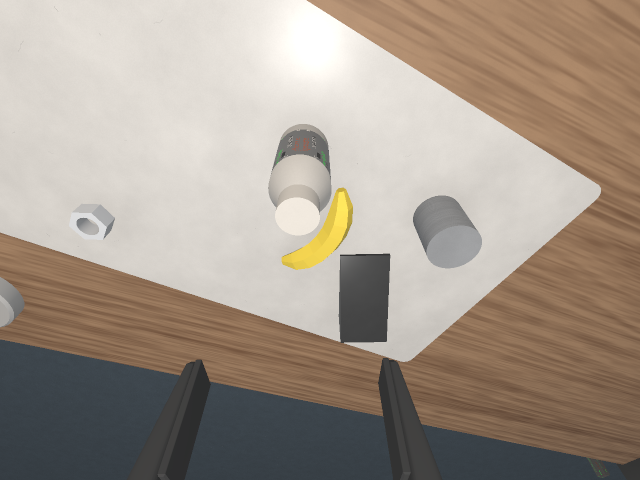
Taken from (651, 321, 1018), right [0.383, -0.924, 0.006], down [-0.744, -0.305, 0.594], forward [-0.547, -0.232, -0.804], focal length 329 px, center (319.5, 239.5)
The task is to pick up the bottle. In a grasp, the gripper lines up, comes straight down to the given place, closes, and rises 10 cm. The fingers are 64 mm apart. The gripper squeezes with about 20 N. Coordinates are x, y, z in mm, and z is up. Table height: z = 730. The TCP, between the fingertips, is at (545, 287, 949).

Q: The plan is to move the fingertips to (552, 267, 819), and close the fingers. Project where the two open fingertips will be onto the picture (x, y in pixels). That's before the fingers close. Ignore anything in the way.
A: (289, 199) and (381, 199)

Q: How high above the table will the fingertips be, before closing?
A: 89 mm

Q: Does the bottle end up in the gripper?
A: No.
